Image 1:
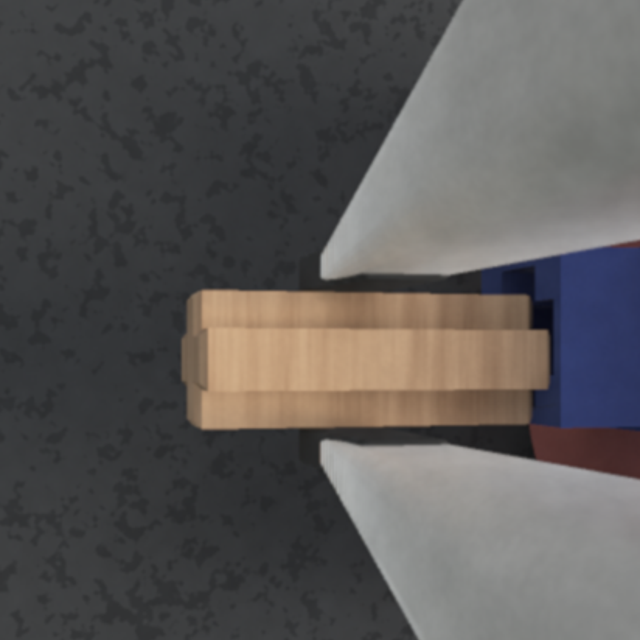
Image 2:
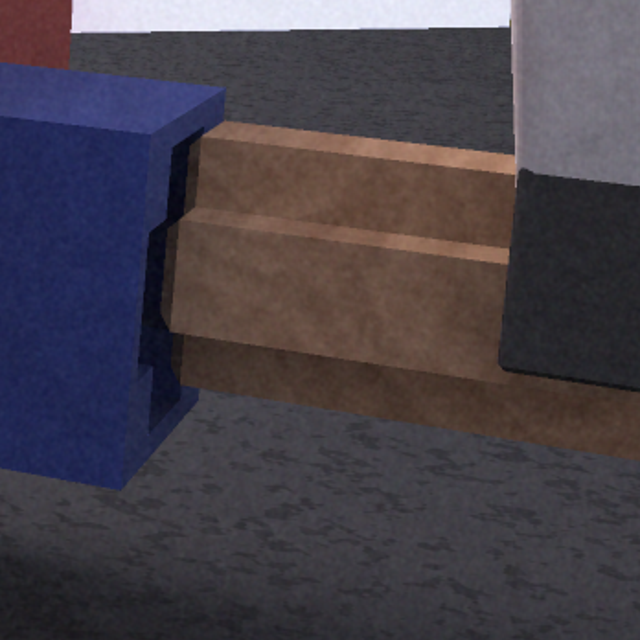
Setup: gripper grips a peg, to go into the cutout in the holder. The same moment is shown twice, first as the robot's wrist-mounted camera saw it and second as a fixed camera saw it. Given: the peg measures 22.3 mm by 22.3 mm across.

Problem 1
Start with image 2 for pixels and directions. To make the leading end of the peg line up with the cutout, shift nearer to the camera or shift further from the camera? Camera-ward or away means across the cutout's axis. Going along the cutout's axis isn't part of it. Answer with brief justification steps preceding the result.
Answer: Image 2: tip at (189, 249), cutout at (176, 277)
Image 1: tip at (522, 359), cutout at (517, 338)
Let g be the gap along the axis, d the offset away from image 2's camera, and s the offset downward in image 2
s ≈ -2.7 mm
In image 2 it looks 0.8 mm out along the axis: 0.98 g + 0.2 d = 0.8
In image 1 it looks 3.7 mm across the axis (down is positive): 0.98 d - 0.2 s = 3.7
Solving: g = 0.2 mm, d = 3.2 mm
So: nearer
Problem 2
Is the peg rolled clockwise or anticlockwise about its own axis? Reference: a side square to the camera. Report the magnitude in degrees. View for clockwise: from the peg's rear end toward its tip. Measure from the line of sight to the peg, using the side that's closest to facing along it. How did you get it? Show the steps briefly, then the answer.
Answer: Across its tip, its midline runs from (179, 356) to (198, 140)
Square to the camera, that would run from (174, 359) to (203, 139)
So it's rolled about 13° anticlockwise
So: 13° anticlockwise
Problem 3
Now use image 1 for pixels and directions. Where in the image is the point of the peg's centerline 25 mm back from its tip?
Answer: (390, 359)
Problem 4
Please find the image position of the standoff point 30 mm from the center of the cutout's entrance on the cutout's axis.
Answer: (359, 337)
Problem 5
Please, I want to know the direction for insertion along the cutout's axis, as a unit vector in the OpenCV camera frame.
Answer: [0.97, 0.00, 0.22]
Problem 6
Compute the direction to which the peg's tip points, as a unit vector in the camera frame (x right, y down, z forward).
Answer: [0.97, 0.00, 0.22]
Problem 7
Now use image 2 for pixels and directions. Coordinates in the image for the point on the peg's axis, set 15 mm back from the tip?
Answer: (360, 273)
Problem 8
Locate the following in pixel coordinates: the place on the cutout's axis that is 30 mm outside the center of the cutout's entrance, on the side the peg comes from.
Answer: (534, 330)
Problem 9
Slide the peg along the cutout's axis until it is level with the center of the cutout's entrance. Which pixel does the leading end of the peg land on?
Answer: (187, 248)
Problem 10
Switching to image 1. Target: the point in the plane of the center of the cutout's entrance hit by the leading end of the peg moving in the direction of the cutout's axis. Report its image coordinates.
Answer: (522, 359)
